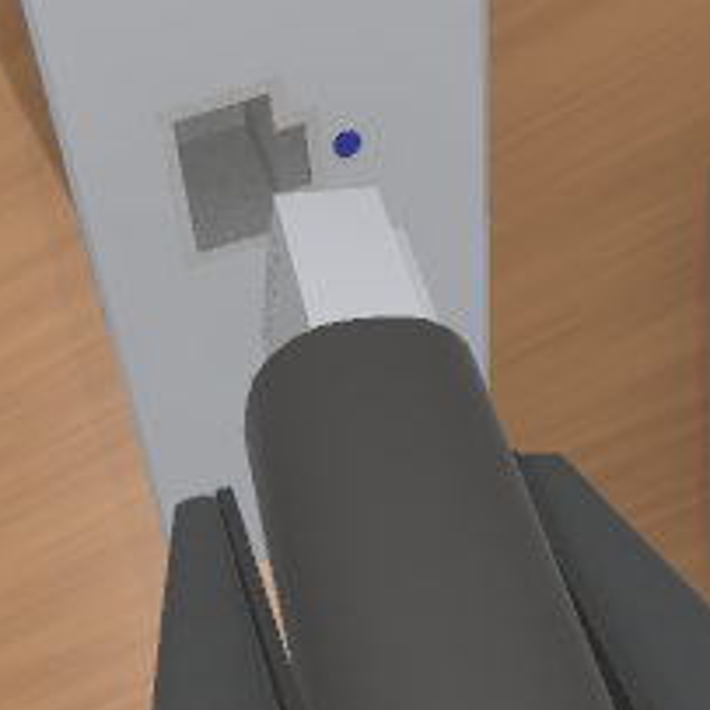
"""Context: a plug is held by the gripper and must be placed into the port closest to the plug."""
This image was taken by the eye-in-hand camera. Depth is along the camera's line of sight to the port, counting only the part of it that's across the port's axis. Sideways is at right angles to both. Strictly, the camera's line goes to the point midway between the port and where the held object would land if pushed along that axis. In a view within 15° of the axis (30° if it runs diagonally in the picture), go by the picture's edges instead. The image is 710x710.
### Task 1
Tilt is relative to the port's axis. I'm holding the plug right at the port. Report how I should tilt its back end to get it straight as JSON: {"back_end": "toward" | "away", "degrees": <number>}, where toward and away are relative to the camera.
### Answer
{"back_end": "away", "degrees": 4}
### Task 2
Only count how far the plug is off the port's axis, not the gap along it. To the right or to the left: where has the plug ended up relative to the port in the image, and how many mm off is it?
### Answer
To the right, 3 mm
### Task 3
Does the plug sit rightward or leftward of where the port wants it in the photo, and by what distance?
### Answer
Rightward, 3 mm
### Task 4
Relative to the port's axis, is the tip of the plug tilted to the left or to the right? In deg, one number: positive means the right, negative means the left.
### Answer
+4
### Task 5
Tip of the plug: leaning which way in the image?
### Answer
Right
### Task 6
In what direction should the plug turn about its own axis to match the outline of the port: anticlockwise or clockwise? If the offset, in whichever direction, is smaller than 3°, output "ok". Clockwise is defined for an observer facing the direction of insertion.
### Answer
Anticlockwise
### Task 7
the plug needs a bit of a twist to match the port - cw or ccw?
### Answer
ccw
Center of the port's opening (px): (231, 176)
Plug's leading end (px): (315, 263)
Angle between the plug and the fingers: 7°
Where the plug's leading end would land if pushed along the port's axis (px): (272, 160)
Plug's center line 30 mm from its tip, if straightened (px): (452, 590)
